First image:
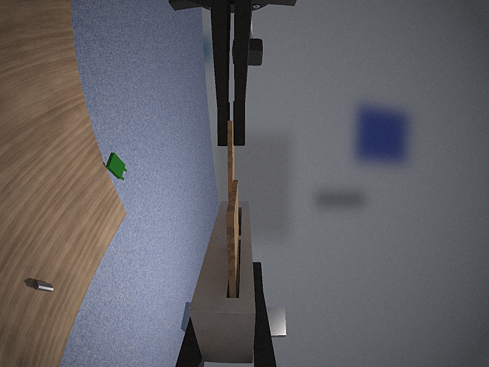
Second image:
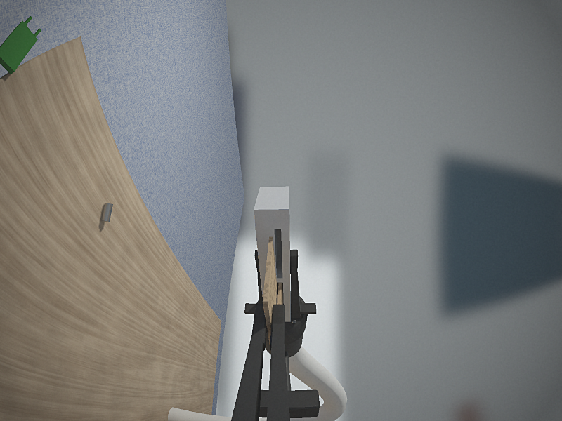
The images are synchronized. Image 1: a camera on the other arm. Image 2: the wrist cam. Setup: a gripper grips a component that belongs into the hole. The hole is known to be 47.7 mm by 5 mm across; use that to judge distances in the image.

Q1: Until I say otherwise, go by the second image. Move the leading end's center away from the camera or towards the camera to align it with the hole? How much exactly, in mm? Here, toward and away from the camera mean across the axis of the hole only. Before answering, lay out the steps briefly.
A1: The second image: leading end at (273, 261), hole at (278, 255)
The first image: leading end at (232, 211), hole at (237, 219)
Let g be the gap along the axis, d the offset away from the second image's camera, and s the offset to the right in the second image
s ≈ -3.9 mm
In the second image it looks 4.9 mm out along the axis: 0.6 g + 0.8 d + 0.01 s = 4.9
In the first image it looks 5.8 mm out along the axis: 0.91 g - 0.41 d - 0.05 s = 5.8
Solving: g = 6.7 mm, d = 1.2 mm
So: towards, 1.2 mm
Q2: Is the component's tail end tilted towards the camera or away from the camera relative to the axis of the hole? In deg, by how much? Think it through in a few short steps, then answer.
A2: If it were straight, the component would be seen about 39° from end-on
It's seen about 39° from end-on
Its tail end leans 39 - 39 = 0°
So: 0°
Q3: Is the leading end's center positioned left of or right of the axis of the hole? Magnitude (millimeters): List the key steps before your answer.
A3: Leading end at (273, 261), hole at (278, 255)
Gap along the axis ≈ 6.7 mm
Pushed straight in, it lands at (273, 256)
Its miss has a component of 5.1 px left
Scale that way ≈ 1.29 px/mm
Offset = 5.1 / 1.29 = 4.0 mm
So: left, 4.0 mm
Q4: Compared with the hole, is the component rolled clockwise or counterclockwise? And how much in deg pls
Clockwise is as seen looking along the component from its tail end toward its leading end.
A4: counterclockwise, 1°
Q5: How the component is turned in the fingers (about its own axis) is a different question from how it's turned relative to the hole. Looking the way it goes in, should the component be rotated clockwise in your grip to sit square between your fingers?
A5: Yes
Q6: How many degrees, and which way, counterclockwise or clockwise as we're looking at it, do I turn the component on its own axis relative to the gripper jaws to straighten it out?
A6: 3 degrees clockwise
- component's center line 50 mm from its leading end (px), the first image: (231, 138)
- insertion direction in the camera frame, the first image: [0.00, 0.97, 0.25]
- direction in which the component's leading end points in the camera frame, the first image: [-0.01, 0.97, 0.25]
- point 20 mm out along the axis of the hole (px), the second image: (277, 272)
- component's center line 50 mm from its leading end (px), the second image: (269, 313)
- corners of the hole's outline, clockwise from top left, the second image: (274, 229), (281, 229), (282, 278), (276, 278)
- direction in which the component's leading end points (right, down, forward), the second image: [0.01, -0.45, 0.90]
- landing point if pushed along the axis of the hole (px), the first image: (232, 219)
